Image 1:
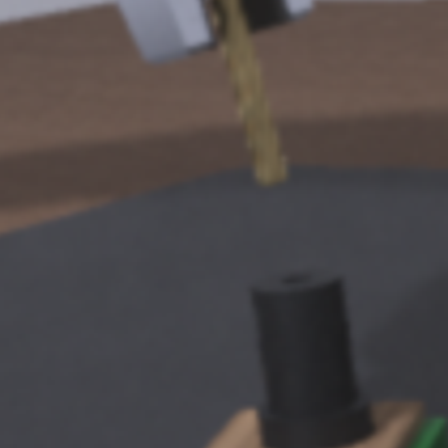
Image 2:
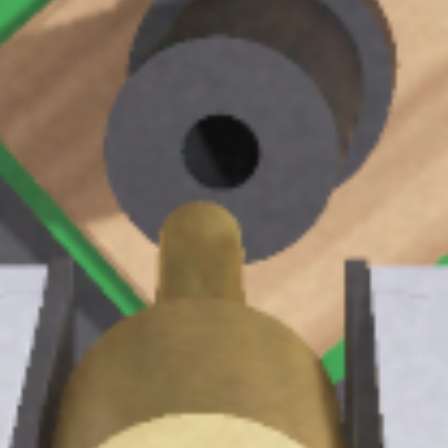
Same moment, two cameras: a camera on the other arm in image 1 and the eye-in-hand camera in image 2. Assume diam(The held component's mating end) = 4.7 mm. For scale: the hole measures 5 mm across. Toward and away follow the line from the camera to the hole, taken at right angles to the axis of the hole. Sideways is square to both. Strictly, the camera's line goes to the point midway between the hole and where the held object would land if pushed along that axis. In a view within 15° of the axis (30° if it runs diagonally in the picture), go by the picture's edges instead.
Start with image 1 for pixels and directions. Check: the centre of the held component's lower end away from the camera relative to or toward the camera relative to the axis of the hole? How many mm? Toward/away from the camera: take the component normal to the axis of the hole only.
0.5 mm away
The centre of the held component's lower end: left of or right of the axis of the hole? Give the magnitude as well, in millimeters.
1.4 mm left
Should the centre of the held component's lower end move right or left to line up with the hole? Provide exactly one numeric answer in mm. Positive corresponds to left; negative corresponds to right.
-1.4
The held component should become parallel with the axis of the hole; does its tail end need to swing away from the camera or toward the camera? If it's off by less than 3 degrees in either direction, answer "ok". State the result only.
away
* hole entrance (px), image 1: (296,279)
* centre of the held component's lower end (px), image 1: (273,181)
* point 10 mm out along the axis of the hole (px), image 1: (287,219)
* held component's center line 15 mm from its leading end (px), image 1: (249,91)
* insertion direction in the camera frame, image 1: [0.14, 0.94, 0.30]
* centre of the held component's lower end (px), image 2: (200,239)
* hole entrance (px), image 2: (220,152)
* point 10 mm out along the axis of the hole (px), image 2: (199,192)
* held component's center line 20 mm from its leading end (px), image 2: (200,352)
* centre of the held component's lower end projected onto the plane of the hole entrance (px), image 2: (235,170)
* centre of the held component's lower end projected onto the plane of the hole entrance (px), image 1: (287,280)
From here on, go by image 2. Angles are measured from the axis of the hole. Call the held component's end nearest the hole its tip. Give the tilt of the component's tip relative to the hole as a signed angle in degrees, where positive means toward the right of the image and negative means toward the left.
-7°
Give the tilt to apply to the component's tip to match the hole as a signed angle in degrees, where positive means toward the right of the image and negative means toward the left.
+7°
